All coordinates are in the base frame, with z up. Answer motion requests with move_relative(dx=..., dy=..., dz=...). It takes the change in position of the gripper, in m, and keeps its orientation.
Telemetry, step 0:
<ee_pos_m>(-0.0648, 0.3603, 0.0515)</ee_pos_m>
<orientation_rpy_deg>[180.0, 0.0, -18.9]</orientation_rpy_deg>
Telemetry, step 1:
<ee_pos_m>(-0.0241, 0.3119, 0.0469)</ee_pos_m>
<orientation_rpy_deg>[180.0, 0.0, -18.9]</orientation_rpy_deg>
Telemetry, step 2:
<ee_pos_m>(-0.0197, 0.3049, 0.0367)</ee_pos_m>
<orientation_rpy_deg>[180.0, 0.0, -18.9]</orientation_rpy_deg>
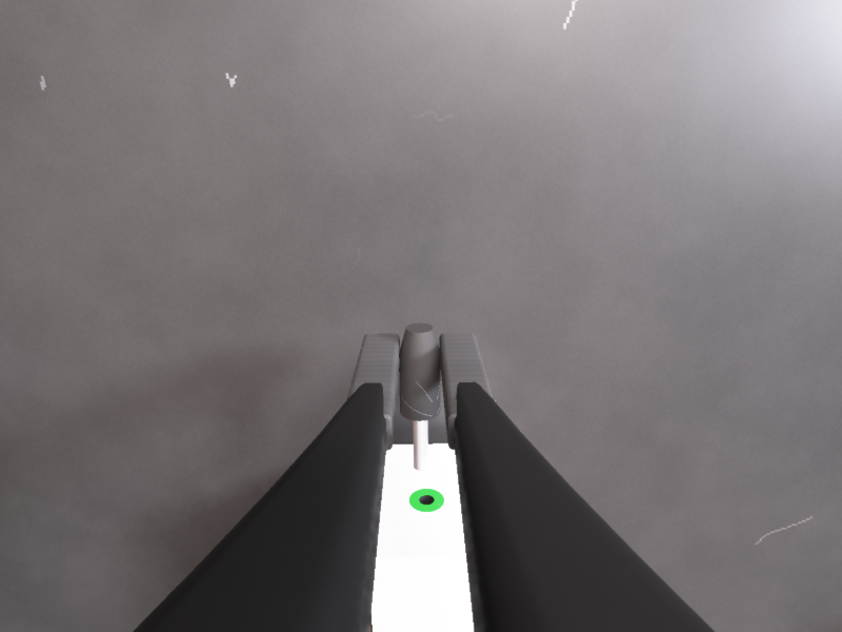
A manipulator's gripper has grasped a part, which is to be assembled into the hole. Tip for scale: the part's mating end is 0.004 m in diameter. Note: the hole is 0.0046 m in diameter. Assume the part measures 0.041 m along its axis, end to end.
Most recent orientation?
[180.0, 0.0, -18.9]

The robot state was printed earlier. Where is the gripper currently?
(-0.0197, 0.3049, 0.0367)
